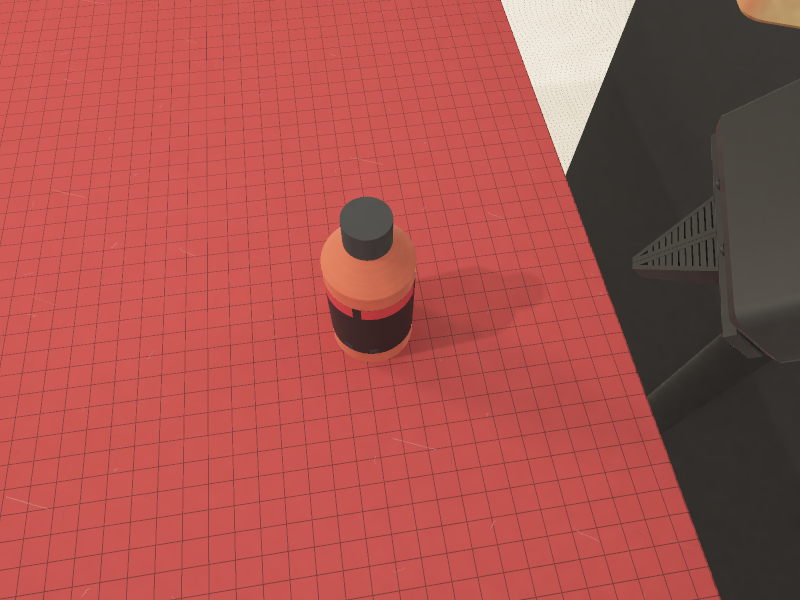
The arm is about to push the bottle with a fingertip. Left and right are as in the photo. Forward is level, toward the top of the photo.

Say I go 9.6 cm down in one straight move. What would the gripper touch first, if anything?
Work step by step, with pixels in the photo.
Path of the gripper's tip: (637, 267) to (581, 346)
Height above the table: 13.5 cm to 3.9 cm
Nothing is in the way.
Answer: Nothing
